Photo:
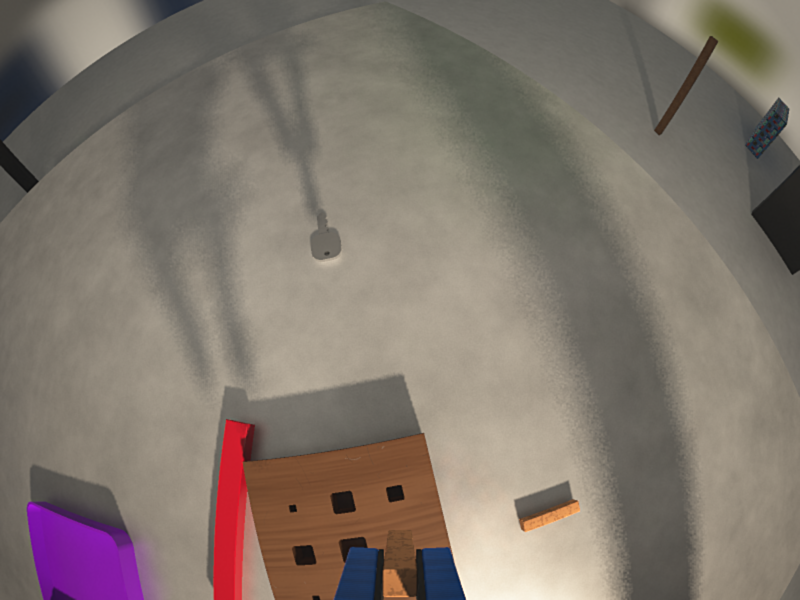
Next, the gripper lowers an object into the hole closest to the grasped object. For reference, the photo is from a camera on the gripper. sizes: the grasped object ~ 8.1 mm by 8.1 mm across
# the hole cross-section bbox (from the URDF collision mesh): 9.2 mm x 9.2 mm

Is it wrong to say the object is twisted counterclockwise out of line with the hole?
Yes
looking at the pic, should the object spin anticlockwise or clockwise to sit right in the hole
anticlockwise
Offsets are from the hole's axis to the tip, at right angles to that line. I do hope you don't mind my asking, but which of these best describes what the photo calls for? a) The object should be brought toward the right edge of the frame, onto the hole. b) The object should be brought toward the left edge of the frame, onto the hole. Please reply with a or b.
b
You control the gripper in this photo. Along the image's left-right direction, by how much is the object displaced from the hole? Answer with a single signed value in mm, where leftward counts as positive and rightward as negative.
-2.4 mm
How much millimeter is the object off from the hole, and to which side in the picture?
2.4 mm to the right
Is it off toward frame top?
No
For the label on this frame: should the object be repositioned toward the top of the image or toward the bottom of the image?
Top
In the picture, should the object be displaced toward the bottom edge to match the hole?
No
